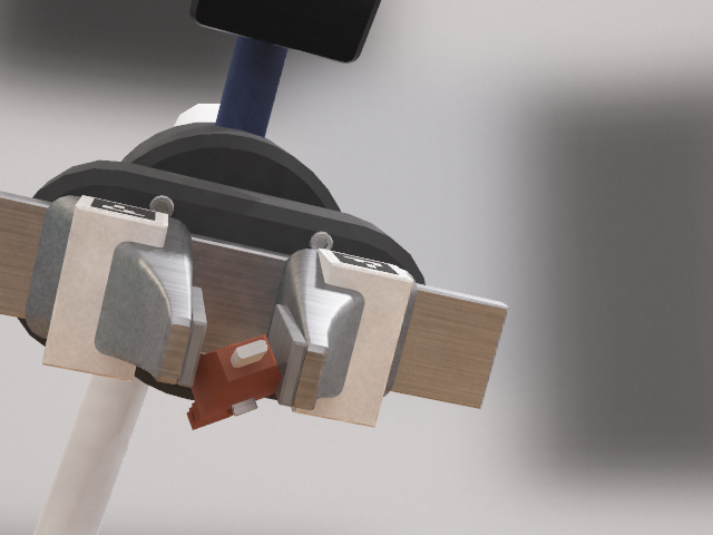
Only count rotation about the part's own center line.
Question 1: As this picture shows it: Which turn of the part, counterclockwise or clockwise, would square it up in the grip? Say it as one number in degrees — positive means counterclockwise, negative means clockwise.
-30

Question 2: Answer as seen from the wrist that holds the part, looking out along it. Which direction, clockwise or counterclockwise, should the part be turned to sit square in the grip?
Counterclockwise

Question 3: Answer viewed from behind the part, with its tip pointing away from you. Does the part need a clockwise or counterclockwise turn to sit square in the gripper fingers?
Counterclockwise
